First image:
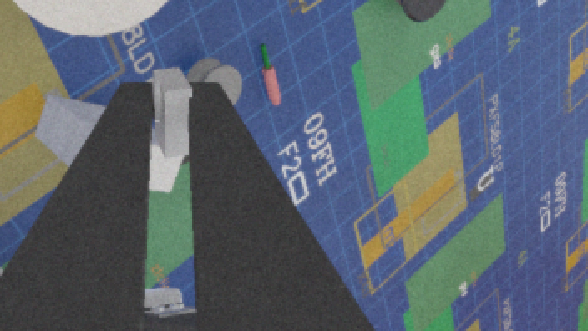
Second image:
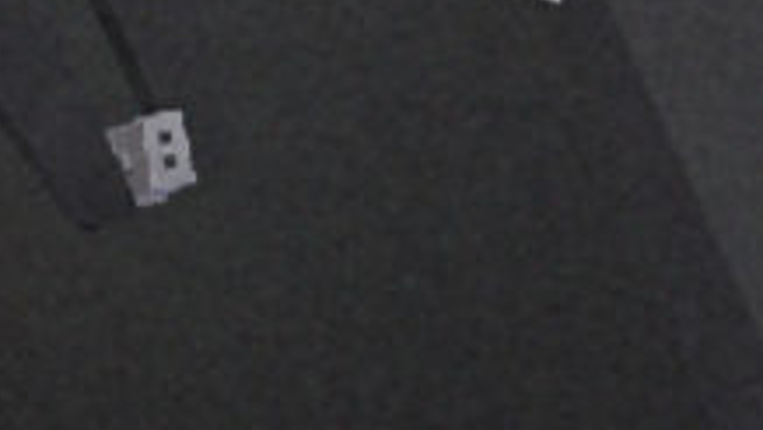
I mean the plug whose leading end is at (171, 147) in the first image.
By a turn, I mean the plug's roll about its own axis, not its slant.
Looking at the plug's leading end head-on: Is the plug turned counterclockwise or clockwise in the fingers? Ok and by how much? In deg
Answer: Clockwise, 15 degrees
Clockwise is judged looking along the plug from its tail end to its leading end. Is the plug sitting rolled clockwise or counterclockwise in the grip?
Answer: Counterclockwise
